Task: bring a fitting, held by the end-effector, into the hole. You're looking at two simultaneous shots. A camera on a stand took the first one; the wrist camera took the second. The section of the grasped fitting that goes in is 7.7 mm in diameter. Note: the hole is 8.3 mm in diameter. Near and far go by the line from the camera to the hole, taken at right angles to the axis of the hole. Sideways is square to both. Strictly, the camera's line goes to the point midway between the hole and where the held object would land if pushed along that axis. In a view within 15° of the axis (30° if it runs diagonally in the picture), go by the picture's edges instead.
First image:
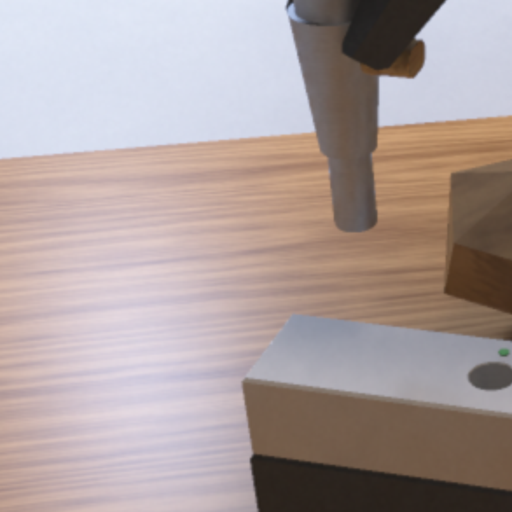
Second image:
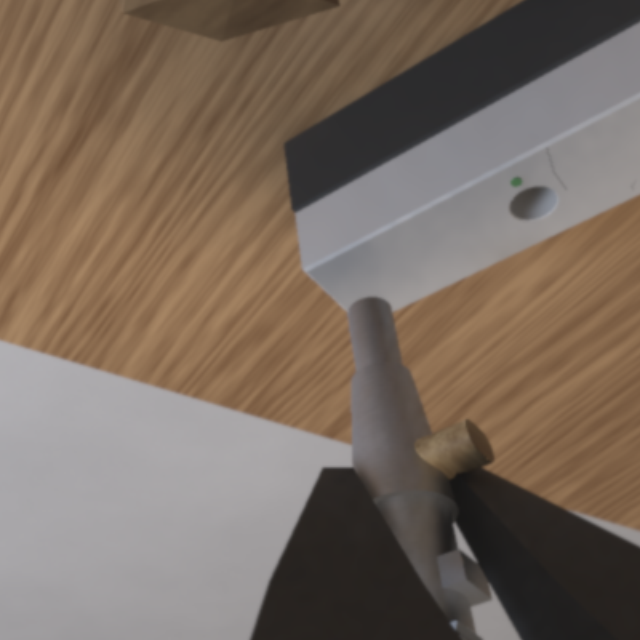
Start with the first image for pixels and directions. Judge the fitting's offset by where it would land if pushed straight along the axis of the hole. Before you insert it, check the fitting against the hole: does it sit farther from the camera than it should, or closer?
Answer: Farther

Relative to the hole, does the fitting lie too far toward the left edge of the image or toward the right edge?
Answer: It lies too far toward the left edge.
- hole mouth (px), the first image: [492, 375]
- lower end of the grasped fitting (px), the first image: [356, 222]
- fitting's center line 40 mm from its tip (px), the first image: [335, 13]
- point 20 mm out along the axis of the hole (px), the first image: [487, 278]
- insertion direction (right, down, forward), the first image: [-0.01, 0.85, 0.52]
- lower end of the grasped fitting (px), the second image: [369, 310]
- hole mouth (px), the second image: [533, 204]
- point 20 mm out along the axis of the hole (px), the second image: [561, 285]
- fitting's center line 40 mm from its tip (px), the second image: [404, 513]
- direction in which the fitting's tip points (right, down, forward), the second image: [0.00, -0.74, 0.68]
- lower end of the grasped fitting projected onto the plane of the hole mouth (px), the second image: [355, 232]
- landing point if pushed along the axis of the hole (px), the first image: [365, 313]

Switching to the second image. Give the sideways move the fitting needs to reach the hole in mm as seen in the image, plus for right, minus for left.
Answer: +32.0 mm

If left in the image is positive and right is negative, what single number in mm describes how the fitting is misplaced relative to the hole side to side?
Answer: +32.0 mm

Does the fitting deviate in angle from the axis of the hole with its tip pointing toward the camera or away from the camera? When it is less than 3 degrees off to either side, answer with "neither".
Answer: neither
